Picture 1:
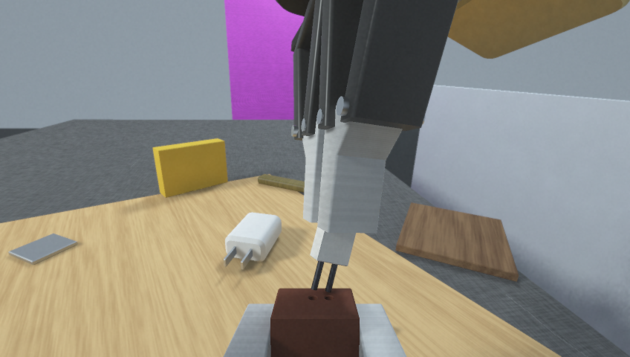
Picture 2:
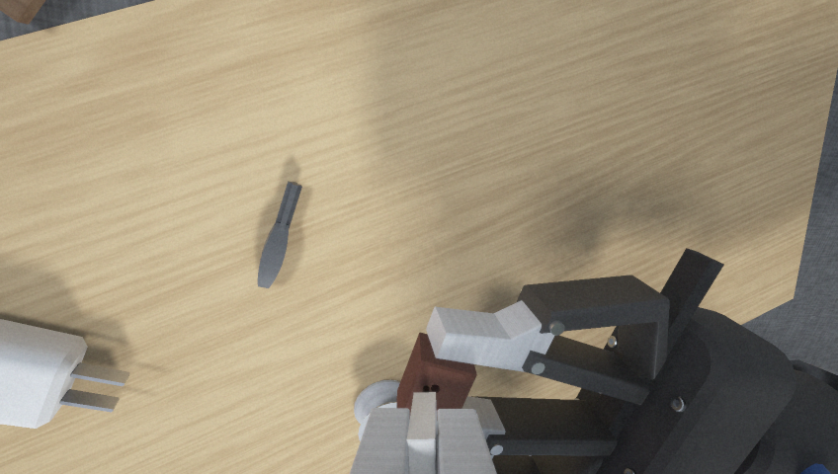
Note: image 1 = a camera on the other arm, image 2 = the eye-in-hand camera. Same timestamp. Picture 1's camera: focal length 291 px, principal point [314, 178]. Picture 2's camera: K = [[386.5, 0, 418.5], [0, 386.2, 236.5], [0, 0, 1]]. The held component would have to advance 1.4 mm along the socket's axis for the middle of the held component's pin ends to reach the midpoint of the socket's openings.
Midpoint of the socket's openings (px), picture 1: [321, 297]
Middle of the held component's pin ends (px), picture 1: [321, 290]
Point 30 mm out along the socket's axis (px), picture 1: [321, 203]
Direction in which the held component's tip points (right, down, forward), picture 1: [-0.26, 0.96, -0.09]
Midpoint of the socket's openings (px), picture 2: [432, 395]
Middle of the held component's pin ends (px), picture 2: [426, 397]
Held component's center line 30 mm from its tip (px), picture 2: [422, 455]
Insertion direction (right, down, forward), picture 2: [-0.03, -0.32, 0.95]
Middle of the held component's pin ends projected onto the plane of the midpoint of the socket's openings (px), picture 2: [426, 393]
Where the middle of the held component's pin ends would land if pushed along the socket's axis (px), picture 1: [321, 294]
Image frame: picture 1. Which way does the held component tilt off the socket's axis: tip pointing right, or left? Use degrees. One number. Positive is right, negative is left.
-15
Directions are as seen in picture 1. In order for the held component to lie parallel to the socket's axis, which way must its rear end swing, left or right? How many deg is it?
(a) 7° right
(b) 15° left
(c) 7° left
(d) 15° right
b
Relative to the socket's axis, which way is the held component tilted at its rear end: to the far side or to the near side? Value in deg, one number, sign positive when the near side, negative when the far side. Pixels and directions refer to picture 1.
-10
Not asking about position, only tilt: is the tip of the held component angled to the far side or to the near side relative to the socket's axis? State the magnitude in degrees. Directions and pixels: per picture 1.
Near side, 10°
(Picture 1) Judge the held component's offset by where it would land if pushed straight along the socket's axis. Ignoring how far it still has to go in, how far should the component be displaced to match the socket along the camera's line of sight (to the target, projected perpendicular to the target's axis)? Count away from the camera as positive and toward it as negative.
-2.0 mm
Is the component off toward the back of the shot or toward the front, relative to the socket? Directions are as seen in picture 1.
Toward the back
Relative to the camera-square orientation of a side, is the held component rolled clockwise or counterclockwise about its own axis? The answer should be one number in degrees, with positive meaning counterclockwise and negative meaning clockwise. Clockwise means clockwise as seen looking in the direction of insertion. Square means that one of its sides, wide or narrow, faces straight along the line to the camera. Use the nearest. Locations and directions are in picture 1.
28
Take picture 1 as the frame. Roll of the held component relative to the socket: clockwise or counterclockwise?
Counterclockwise
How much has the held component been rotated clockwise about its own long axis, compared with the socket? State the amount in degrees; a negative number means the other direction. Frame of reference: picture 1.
-21
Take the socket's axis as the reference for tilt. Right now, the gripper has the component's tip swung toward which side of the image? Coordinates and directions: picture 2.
Right
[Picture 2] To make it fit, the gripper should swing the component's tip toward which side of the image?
Left
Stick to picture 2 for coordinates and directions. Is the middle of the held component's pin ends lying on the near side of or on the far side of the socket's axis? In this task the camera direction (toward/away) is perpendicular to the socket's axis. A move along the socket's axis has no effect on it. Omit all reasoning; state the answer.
Near side
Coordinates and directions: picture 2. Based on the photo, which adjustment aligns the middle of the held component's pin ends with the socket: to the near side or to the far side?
Far side
